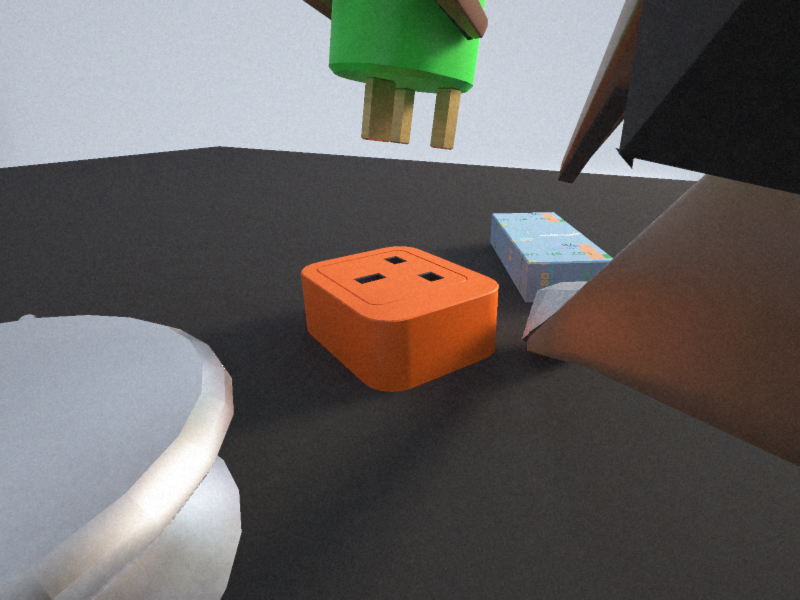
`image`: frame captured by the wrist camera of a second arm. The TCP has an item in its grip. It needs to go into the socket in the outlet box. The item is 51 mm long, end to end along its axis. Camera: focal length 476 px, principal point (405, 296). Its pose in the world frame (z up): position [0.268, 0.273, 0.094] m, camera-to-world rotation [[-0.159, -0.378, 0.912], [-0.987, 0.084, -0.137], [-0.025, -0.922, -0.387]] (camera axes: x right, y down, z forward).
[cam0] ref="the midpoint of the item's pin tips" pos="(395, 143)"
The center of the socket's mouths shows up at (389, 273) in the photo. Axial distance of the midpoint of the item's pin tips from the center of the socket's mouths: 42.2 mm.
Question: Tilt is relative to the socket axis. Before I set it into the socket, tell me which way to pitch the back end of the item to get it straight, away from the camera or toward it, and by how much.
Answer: Toward the camera by 4°
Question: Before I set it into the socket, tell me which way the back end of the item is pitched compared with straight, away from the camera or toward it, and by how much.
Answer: Away from the camera by 4°
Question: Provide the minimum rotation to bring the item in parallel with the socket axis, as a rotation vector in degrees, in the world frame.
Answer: [-9, -3, 0]
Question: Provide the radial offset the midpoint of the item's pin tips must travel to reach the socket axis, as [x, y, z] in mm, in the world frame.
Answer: [-1.9, 3.9, 0.0]
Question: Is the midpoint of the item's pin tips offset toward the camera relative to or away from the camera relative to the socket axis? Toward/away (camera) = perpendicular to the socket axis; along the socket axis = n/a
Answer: Away
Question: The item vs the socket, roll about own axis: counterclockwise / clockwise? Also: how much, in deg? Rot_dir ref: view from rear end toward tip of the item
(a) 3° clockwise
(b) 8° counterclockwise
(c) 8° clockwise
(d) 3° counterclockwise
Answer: d
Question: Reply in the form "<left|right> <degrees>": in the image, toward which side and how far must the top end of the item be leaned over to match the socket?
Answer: left 8
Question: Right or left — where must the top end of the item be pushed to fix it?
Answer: It must be pushed to the left.
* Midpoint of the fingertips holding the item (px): (428, 40)
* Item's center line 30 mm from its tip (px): (406, 36)
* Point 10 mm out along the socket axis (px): (388, 245)
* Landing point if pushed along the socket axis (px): (399, 270)
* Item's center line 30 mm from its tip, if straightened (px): (392, 34)
